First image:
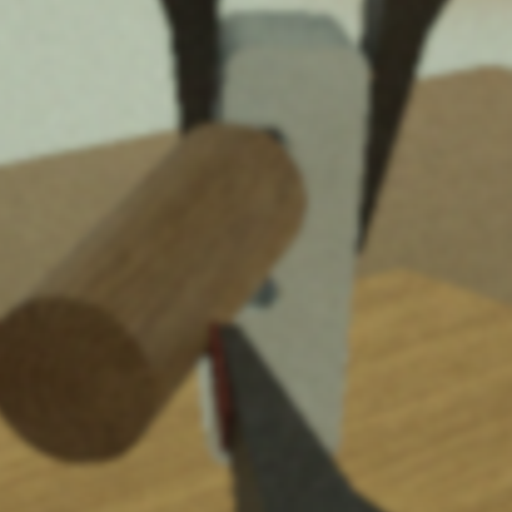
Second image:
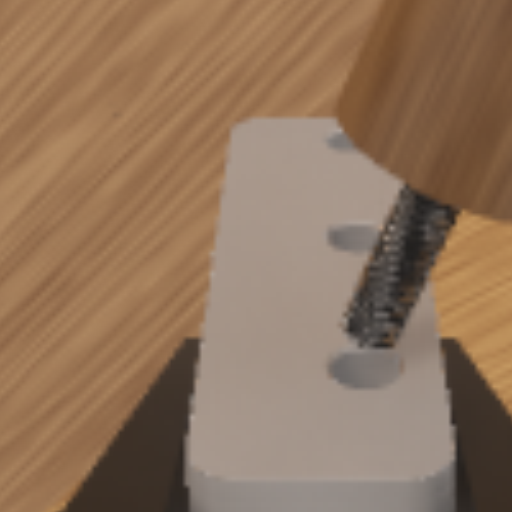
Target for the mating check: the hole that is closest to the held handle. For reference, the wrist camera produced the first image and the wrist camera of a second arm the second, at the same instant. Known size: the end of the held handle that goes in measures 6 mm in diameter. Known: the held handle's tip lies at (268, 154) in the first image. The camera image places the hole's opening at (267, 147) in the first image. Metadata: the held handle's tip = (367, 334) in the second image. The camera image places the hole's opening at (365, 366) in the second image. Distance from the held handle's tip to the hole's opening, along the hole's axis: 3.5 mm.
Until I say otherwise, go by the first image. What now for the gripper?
Swing the held handle's tail end 20 degrees right and 8 degrees to the far side, pivoting on its tip. Then guide it straight in.
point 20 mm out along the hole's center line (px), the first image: (281, 190)
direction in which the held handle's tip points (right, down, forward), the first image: [0.32, -0.25, 0.91]
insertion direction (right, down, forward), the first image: [-0.04, -0.28, 0.96]
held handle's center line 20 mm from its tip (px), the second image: (451, 157)
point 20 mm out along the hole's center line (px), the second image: (367, 178)
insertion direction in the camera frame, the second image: [0.00, 0.92, 0.40]
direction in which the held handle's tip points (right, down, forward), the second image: [-0.36, 0.85, 0.38]
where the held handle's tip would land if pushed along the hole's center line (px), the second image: (366, 365)
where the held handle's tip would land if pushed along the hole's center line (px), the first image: (266, 147)
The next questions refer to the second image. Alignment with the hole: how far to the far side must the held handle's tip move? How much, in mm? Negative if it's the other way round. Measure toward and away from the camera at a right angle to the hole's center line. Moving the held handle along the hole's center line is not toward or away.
-0.1
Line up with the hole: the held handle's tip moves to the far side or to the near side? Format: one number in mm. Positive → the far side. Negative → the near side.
-0.1
